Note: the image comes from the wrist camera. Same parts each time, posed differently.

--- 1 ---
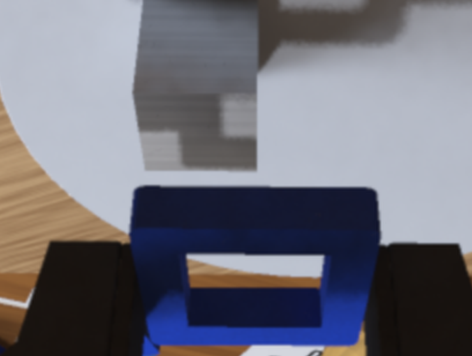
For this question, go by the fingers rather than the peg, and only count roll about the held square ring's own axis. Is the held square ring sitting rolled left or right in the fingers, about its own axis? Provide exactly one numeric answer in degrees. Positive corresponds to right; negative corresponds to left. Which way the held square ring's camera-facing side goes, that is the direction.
0

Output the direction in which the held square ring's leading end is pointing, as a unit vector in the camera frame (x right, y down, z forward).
[-0.01, -0.83, 0.55]

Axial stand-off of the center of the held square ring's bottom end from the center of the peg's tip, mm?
20.6 mm

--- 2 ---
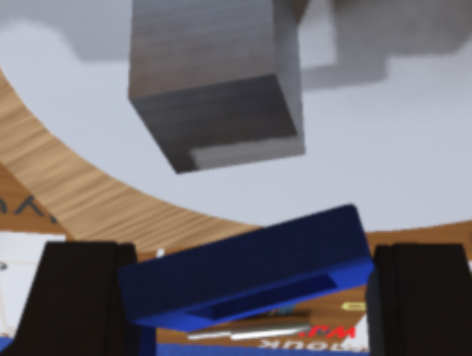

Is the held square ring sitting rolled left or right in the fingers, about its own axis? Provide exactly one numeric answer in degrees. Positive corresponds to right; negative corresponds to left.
-10

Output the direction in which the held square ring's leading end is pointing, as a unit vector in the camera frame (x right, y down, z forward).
[-0.24, -0.95, 0.18]

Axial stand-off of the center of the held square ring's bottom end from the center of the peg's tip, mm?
8.9 mm

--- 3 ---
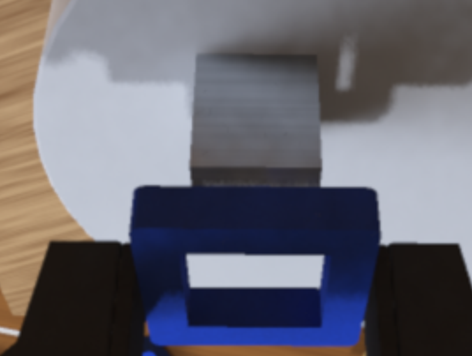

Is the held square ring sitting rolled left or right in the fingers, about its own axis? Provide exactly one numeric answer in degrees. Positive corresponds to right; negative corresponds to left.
0

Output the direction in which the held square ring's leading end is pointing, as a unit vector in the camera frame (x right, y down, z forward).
[-0.01, -0.83, 0.55]

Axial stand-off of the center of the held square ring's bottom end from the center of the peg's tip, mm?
7.6 mm
